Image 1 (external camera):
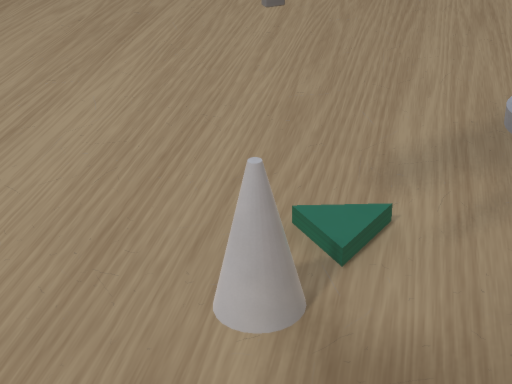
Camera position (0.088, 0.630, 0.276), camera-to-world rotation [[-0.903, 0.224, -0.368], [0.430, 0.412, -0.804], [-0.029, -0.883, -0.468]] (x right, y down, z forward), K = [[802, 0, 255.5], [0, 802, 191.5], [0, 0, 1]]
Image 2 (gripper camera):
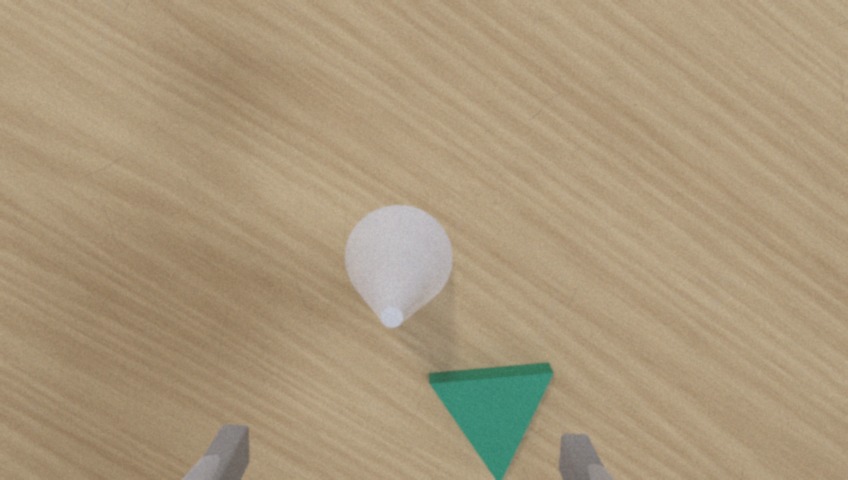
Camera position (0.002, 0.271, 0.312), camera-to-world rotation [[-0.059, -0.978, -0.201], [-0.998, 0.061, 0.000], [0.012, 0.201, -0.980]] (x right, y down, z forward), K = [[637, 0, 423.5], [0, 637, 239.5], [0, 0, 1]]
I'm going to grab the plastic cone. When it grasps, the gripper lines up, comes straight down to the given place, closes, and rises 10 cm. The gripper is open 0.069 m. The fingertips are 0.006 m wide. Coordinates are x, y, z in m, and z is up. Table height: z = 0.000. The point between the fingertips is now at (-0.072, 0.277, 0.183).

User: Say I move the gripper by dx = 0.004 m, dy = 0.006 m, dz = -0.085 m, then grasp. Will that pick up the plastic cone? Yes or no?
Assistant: No
